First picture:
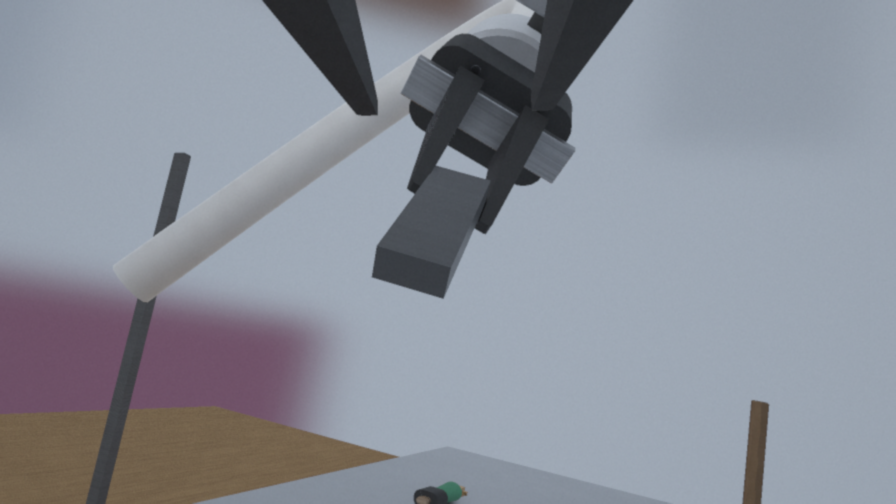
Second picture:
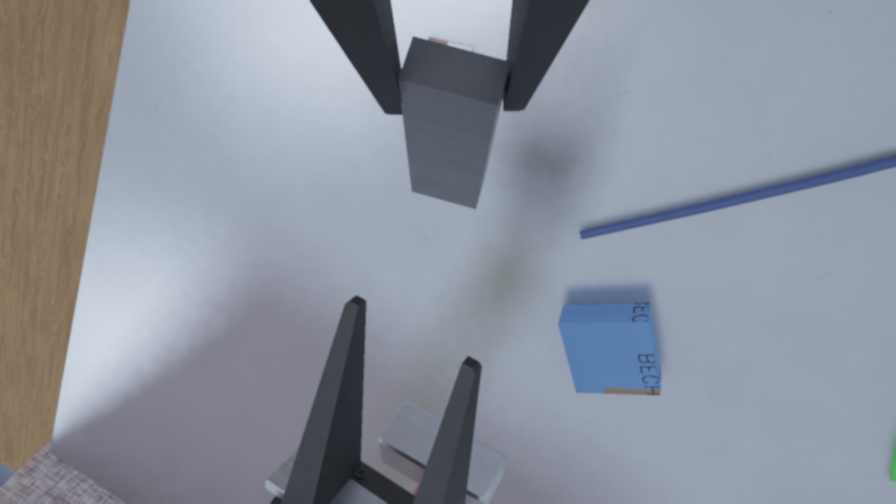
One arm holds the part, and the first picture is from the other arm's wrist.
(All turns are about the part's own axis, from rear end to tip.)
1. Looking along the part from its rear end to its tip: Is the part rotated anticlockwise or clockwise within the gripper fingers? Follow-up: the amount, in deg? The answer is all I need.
clockwise, 17.1°
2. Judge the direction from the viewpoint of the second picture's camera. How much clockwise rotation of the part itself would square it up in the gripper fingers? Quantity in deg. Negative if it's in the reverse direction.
-17.1
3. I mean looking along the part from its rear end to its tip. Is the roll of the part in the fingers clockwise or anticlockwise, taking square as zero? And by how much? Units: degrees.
clockwise, 17.1°
